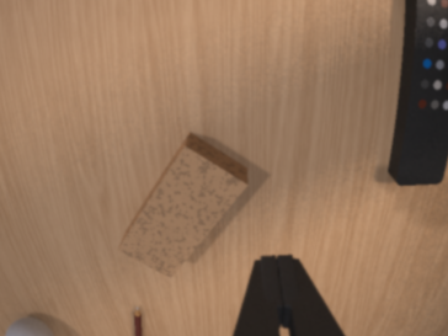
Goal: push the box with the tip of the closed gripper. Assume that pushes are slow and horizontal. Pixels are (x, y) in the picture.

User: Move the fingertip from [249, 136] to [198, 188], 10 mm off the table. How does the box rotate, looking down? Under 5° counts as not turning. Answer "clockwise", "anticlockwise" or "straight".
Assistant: straight
